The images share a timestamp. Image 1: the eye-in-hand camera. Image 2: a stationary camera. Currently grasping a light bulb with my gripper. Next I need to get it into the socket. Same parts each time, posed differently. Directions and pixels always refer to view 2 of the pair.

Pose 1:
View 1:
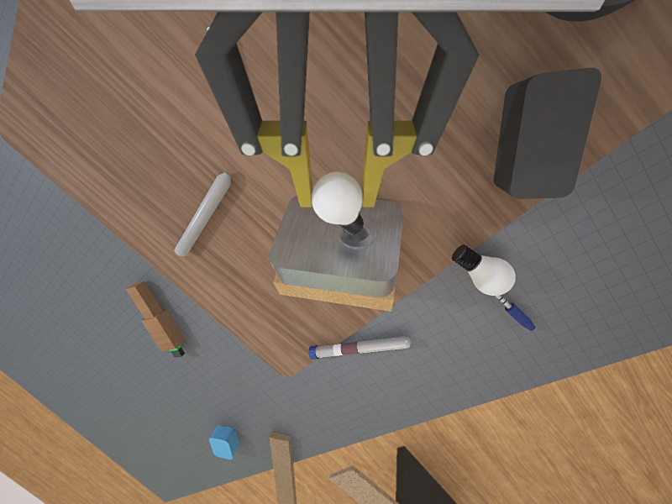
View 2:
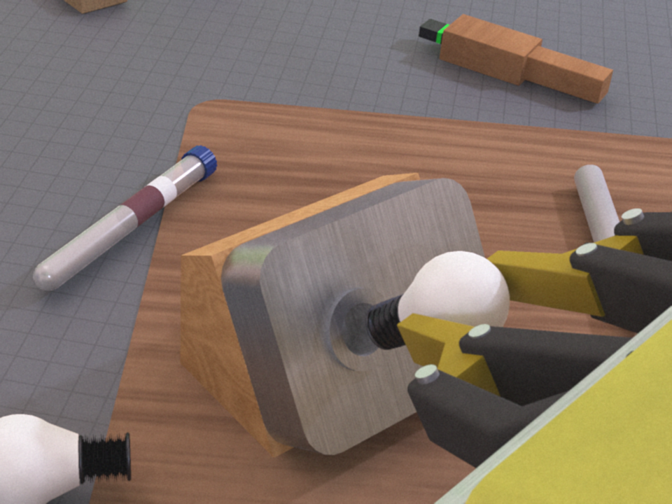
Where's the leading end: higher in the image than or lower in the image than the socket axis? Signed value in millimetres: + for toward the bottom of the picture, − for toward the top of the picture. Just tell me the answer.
-0.9

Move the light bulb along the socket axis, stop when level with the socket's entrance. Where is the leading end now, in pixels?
(369, 326)

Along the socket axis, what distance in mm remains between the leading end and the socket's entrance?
5.0 mm

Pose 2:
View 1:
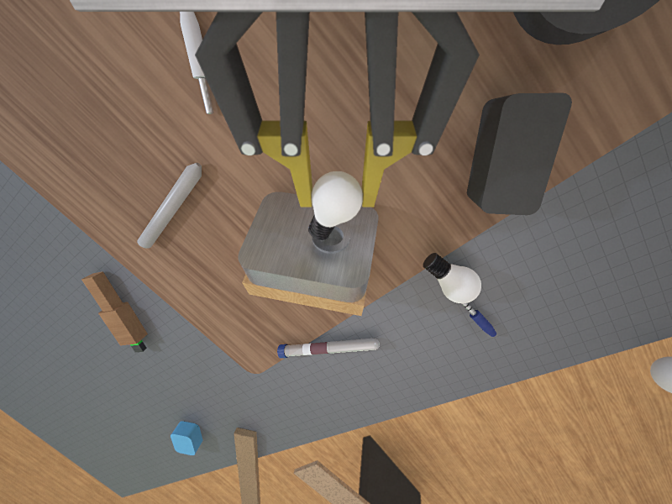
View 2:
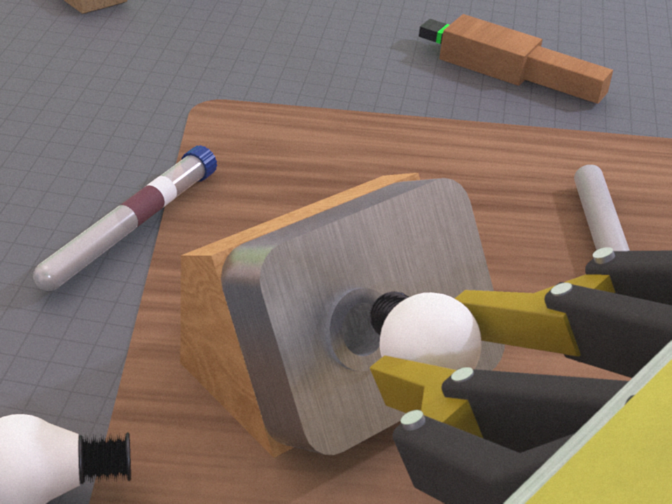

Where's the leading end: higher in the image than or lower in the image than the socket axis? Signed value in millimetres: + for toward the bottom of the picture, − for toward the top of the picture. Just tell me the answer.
-4.4

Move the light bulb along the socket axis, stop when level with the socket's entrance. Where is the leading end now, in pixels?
(380, 313)

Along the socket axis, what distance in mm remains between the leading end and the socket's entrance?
4.4 mm

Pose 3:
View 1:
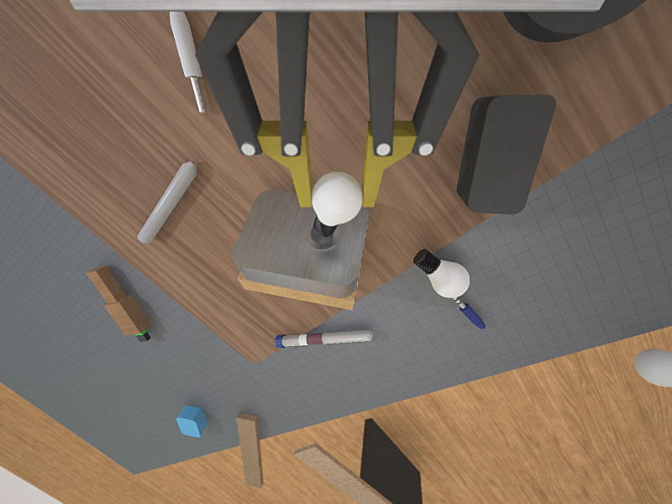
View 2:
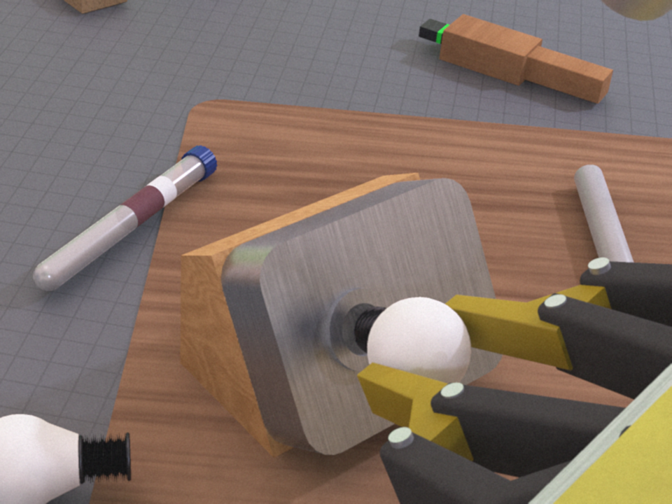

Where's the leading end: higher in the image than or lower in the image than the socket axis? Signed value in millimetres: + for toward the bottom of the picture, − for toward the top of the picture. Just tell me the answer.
-0.1

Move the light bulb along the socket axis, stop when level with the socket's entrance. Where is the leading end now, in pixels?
(358, 328)

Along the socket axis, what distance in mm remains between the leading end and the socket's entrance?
6.9 mm

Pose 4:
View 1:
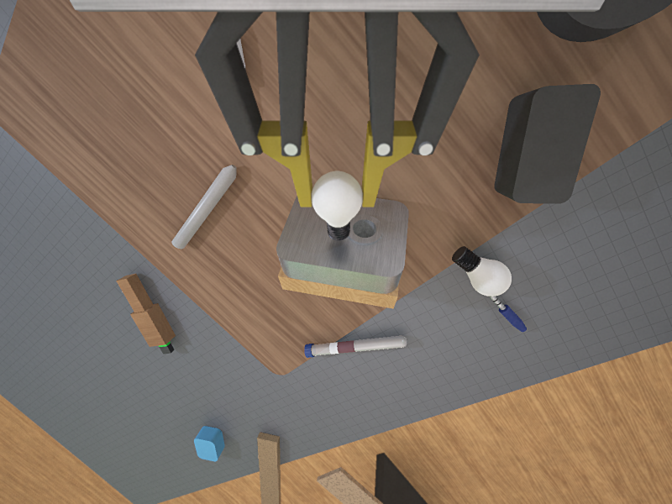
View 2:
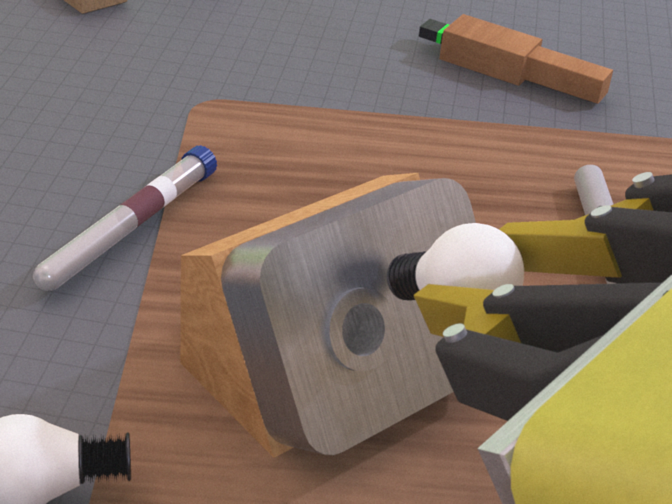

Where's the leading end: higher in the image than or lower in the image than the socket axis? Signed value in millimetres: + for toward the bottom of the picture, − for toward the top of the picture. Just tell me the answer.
-13.5

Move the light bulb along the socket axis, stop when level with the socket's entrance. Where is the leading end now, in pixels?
(392, 276)

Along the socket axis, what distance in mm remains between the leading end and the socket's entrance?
5.1 mm

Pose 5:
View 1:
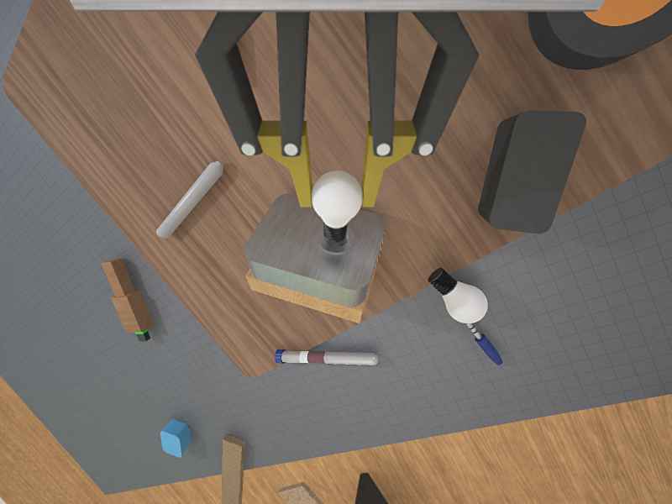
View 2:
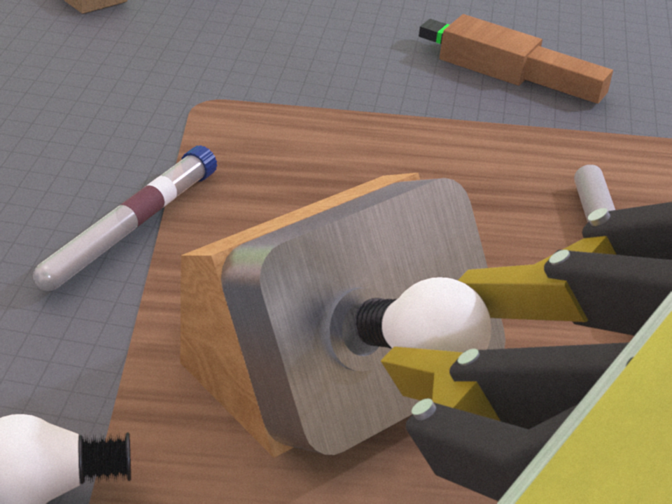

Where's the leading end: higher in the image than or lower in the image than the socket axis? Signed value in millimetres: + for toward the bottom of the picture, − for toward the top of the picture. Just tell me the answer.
-2.1

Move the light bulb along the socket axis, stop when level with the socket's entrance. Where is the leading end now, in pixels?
(361, 320)

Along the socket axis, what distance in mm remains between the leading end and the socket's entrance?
4.7 mm

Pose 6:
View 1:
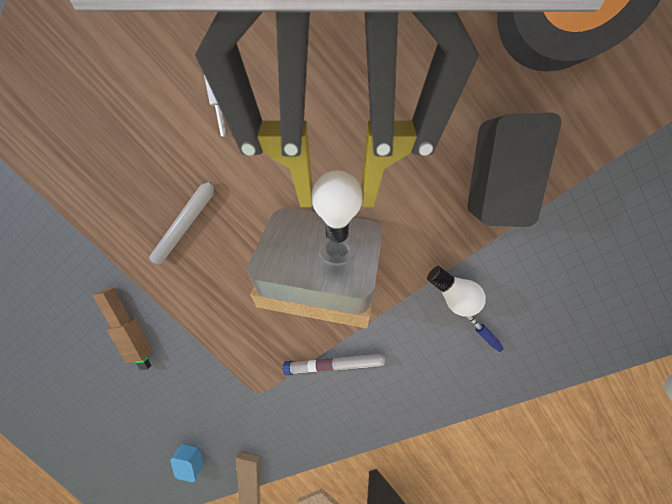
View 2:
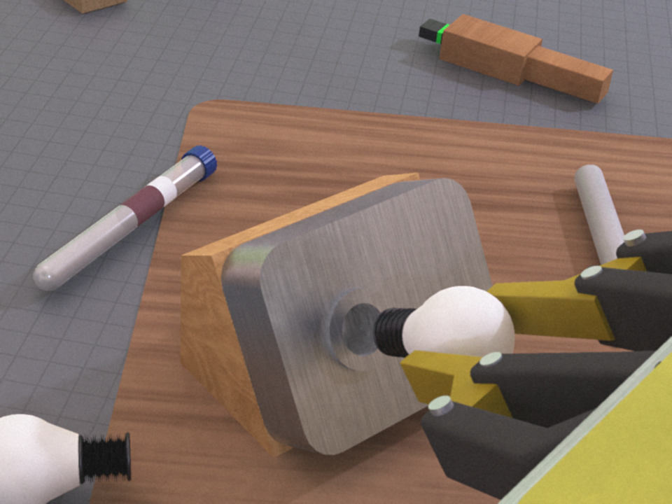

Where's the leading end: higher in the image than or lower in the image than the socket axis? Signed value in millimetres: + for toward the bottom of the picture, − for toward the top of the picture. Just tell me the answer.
0.0

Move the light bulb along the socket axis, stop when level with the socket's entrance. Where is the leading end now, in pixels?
(363, 329)

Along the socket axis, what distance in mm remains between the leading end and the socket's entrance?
11.2 mm
